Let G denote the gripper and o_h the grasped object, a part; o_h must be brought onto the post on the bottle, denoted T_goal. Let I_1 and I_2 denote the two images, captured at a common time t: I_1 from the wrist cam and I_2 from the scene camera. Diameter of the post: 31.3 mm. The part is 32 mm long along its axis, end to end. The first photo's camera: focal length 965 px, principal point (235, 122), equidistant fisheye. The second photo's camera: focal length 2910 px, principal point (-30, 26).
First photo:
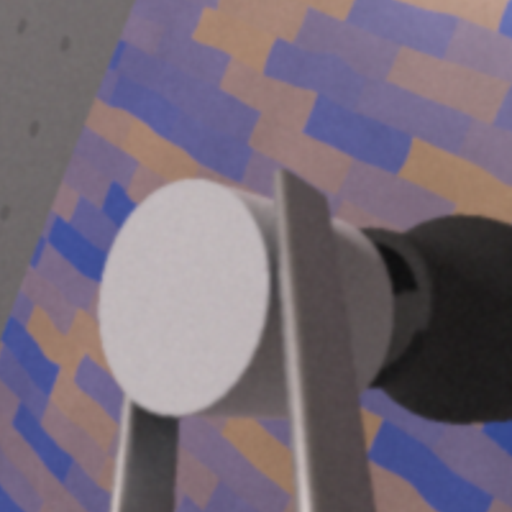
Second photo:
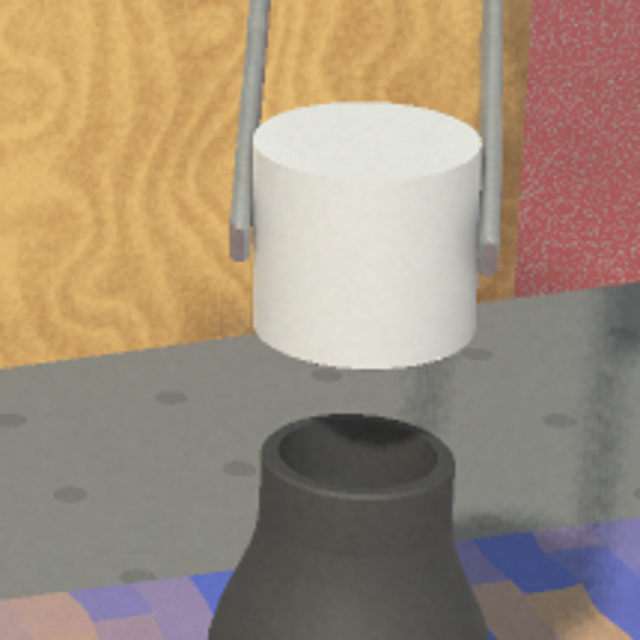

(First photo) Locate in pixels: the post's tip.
(363, 307)

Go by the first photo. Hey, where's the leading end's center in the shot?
(307, 317)

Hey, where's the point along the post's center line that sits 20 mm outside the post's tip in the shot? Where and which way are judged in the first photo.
(297, 298)

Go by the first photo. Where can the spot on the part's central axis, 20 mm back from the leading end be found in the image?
(229, 305)

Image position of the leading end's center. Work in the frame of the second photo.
(363, 324)

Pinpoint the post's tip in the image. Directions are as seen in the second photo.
(357, 453)

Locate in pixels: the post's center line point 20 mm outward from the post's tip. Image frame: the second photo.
(363, 339)

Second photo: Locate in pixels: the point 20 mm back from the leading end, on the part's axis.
(365, 208)

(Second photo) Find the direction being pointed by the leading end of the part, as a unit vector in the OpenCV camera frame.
[0.03, 0.95, 0.31]

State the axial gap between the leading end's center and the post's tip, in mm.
20.6

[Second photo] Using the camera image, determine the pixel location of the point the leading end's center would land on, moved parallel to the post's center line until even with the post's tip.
(358, 440)

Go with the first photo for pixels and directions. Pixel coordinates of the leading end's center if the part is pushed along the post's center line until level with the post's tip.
(375, 325)

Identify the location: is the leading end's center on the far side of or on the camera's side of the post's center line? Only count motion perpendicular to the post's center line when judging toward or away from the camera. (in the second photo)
Far side

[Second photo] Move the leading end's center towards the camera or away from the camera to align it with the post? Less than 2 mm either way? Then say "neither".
Towards

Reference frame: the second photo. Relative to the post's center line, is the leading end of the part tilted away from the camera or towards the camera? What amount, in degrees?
0.8° away

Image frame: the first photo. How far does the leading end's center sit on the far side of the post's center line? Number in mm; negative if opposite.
-3.3

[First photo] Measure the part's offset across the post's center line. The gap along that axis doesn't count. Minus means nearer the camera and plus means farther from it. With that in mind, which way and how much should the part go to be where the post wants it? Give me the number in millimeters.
+3.3 mm
